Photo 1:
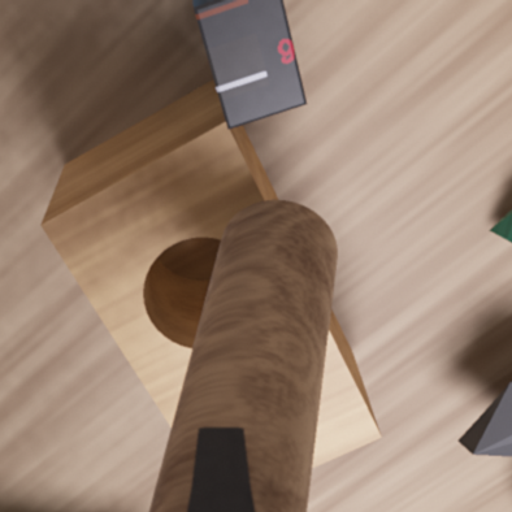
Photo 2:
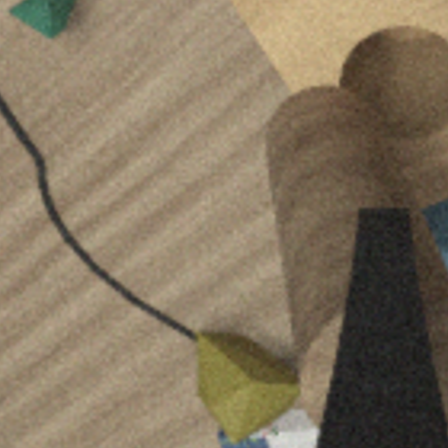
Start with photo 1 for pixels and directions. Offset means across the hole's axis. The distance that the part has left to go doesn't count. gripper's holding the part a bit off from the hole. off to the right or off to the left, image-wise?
to the right
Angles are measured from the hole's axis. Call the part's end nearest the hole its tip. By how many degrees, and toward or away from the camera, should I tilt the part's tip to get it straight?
13 degrees, away from the camera.
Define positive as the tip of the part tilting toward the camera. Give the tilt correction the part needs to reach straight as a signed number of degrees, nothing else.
-13
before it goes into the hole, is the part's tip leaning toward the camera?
yes
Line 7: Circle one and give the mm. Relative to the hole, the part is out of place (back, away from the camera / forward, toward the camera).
Forward, toward the camera, 10.1 mm
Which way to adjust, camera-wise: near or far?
Far.
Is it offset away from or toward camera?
Toward
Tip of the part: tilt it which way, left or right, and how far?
12° to the left
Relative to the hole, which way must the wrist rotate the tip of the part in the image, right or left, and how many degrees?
Left, 12 degrees
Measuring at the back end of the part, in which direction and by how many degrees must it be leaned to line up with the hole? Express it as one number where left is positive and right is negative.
-12°
